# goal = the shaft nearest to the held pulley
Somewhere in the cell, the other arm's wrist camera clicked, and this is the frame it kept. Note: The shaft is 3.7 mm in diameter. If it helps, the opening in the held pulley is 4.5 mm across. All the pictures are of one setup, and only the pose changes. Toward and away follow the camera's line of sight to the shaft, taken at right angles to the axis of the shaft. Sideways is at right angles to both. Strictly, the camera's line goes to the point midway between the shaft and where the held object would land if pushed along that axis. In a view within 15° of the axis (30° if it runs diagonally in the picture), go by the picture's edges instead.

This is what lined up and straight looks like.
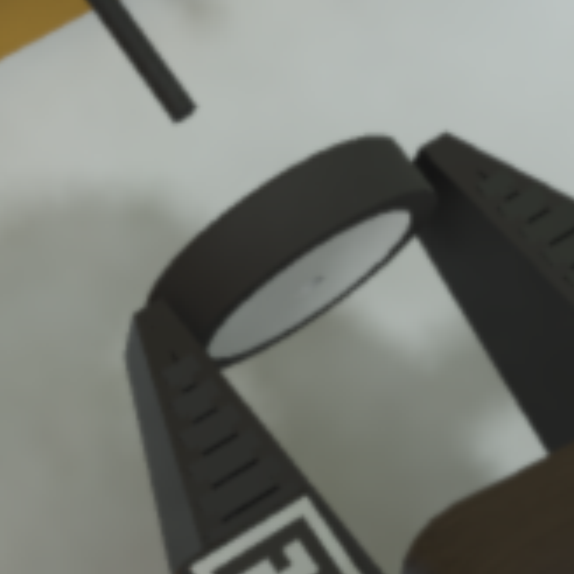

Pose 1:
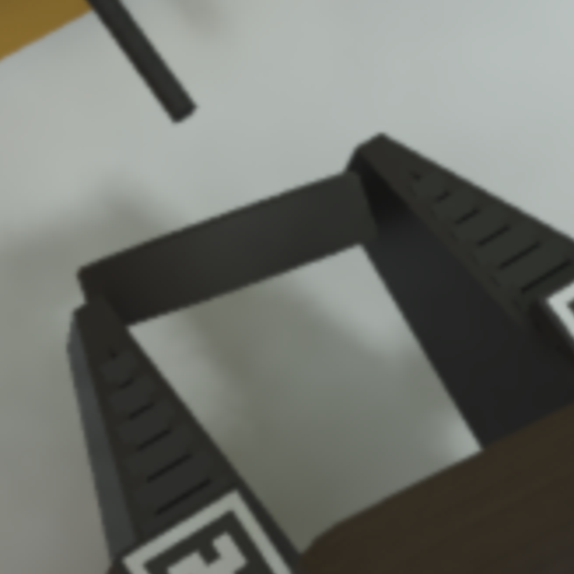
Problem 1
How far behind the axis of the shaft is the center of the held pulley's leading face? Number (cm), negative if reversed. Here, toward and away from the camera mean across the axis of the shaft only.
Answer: 0.28
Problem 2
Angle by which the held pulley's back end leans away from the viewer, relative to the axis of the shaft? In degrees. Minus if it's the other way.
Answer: 15
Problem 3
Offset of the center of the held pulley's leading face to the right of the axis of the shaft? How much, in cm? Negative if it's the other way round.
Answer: -0.49
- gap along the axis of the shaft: 1.30 cm

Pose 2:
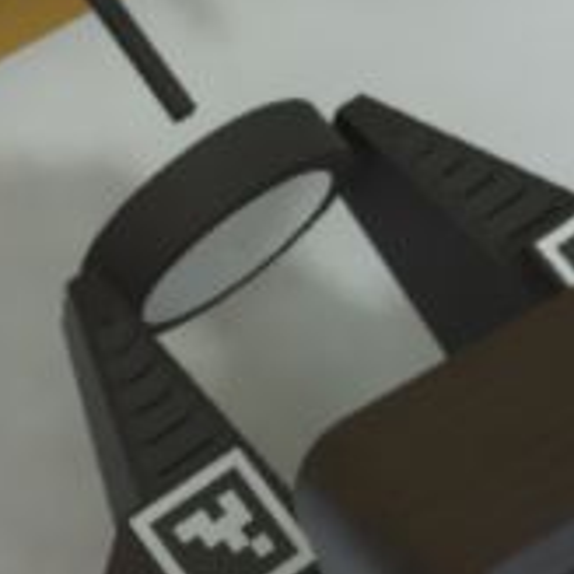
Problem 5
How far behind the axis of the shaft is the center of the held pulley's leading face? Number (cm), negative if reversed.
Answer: 0.34
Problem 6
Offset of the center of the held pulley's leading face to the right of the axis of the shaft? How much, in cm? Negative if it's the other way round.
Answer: -0.51
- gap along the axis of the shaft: 0.87 cm

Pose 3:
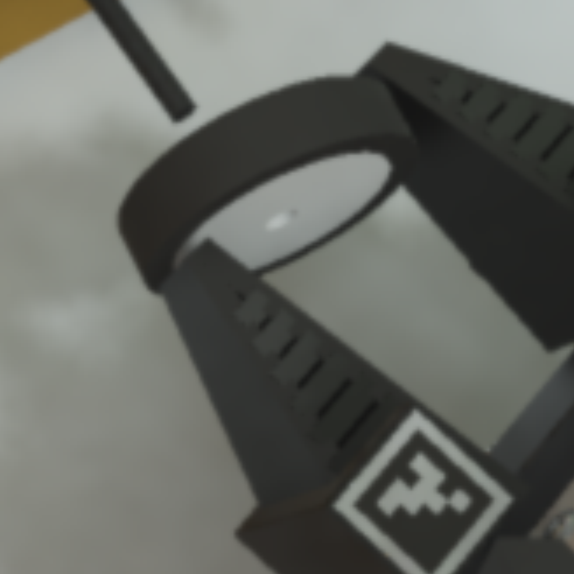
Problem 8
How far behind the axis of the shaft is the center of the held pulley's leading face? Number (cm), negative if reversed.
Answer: 0.13
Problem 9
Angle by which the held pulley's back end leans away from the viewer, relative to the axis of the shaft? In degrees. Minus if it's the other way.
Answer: -3
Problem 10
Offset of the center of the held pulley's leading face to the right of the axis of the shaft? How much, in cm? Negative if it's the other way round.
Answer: 0.33
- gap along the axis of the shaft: 0.98 cm

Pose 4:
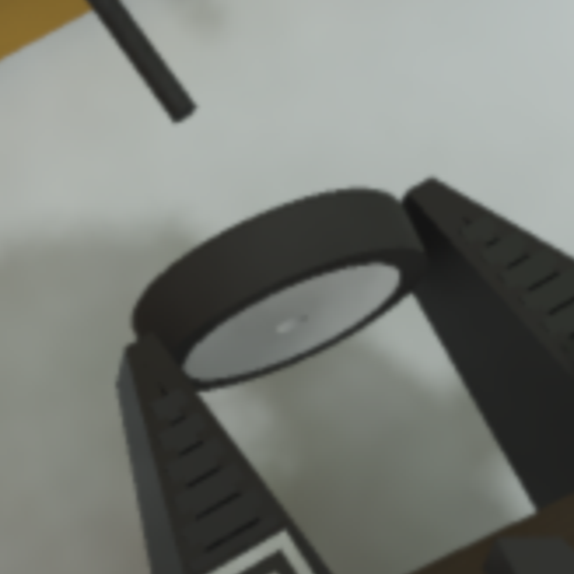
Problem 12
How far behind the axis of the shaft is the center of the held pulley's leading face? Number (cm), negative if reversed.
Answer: 0.83
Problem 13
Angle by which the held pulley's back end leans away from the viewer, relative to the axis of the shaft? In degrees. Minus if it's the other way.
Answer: -5
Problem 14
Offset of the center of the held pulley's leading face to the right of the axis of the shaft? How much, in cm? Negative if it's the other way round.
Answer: -0.30
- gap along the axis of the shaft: 2.03 cm

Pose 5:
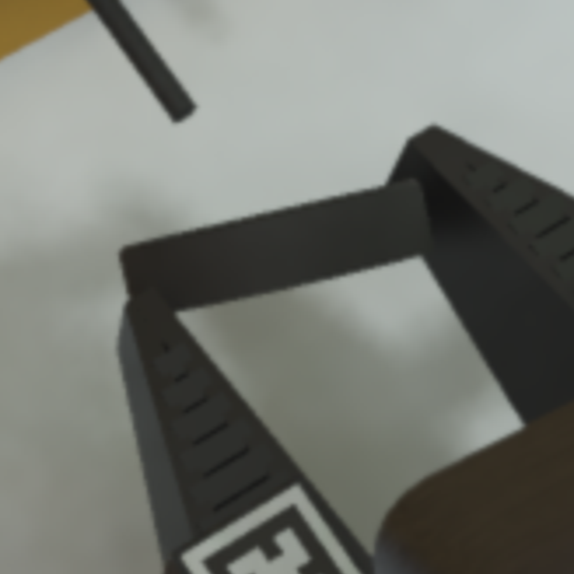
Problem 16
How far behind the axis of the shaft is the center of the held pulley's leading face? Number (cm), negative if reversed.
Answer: -0.26
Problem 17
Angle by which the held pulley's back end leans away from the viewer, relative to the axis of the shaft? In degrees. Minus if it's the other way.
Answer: 15
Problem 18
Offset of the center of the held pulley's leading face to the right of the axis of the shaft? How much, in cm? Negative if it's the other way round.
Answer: 0.10
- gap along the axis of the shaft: 1.79 cm

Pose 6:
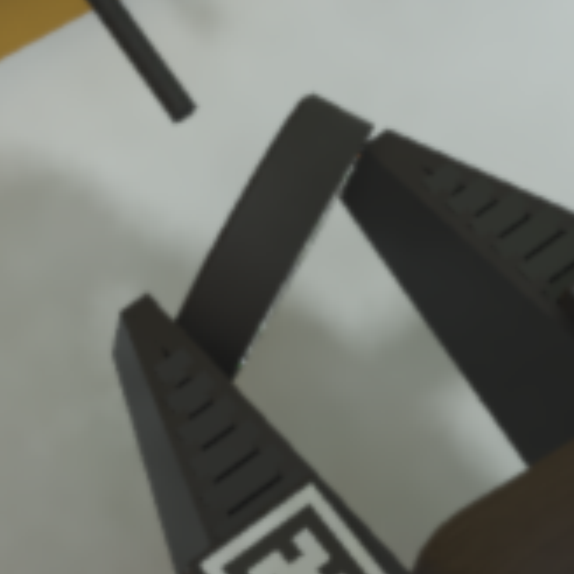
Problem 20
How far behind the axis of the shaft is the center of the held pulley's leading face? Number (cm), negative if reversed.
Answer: -0.48
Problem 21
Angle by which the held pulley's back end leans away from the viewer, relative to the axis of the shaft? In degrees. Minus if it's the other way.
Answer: 12
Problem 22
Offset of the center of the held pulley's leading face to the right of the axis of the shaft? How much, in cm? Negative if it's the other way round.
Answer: -0.35
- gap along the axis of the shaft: 1.76 cm

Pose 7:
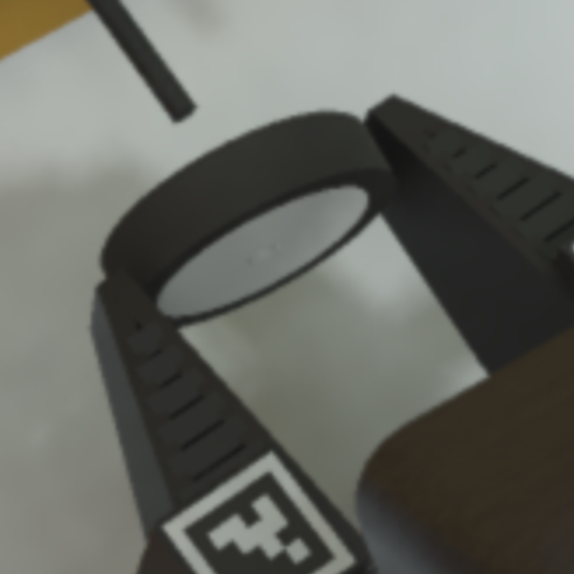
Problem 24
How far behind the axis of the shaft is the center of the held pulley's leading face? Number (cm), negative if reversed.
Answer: 0.30
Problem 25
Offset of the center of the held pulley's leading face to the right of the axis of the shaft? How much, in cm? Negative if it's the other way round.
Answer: -0.14
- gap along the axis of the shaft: 1.15 cm
